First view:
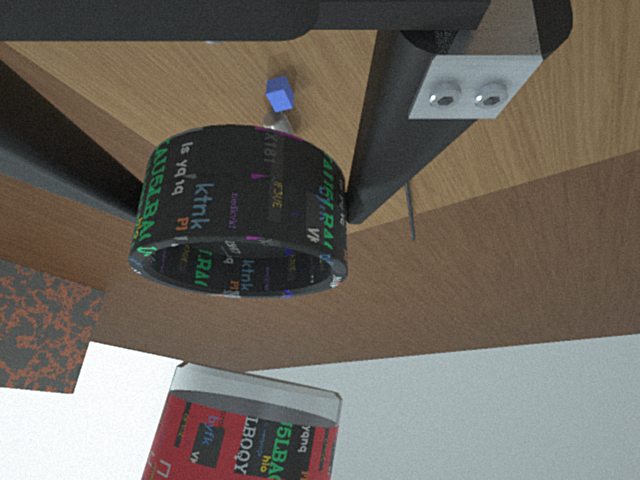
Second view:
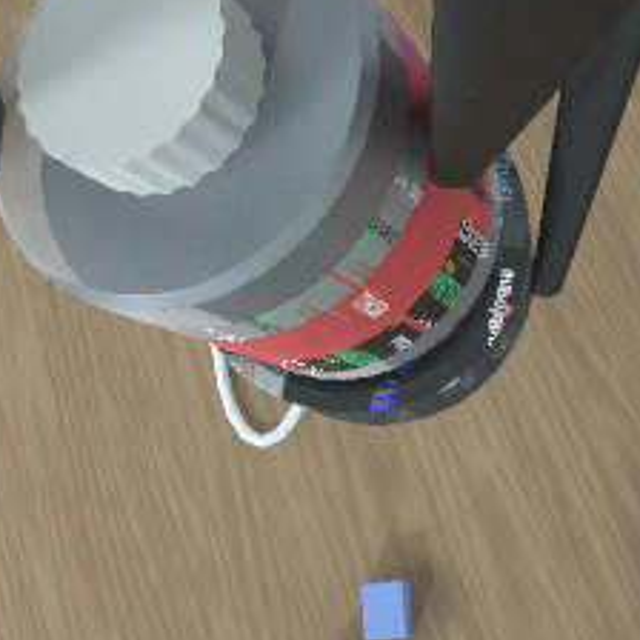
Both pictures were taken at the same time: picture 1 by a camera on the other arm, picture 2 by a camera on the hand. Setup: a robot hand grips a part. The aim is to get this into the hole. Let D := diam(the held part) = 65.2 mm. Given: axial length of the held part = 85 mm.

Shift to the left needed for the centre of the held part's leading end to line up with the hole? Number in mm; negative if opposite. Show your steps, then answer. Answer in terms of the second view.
Leading end at (352, 224), hole at (353, 235)
Gap along the axis ≈ 39.6 mm
Pushed straight in, it lands at (383, 266)
Its miss has a component of 30.8 px to the right
Scale that way ≈ 4.0 px/mm
Offset = 30.8 / 4.0 = 7.7 mm
Answer: 7.7

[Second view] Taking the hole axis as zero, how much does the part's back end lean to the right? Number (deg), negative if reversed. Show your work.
Leading end at (352, 224)
50 mm back along its center line: (239, 142)
If it were straight, that would be at (293, 145)
The difference has a component of 55.6 px to the left
At about 5.94 px/mm, that's 55.6 / 5.94 = 9.4 mm
Its back end leans asin(9.4 / 50) = 11° that way, so its leading end points to the right
Answer: -11

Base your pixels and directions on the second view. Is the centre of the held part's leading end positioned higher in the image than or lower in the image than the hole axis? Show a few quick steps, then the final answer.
Leading end at (352, 224), hole at (353, 235)
Gap along the axis ≈ 39.6 mm
Pushed straight in, it lands at (383, 266)
Its miss has a component of 32.3 px toward the bottom of the picture
Scale that way ≈ 3.95 px/mm
Offset = 32.3 / 3.95 = 8.2 mm
Answer: lower

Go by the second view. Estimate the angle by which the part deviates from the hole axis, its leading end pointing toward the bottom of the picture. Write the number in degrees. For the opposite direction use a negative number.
1
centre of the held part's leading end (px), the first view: (262, 377)
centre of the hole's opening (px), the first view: (243, 275)
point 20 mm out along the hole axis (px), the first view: (240, 324)
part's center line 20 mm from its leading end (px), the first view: (249, 432)
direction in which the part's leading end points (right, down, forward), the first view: [0.19, -0.92, 0.35]
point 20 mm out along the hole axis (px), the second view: (336, 213)
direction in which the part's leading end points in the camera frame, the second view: [0.32, 0.26, 0.91]
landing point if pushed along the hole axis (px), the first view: (267, 279)
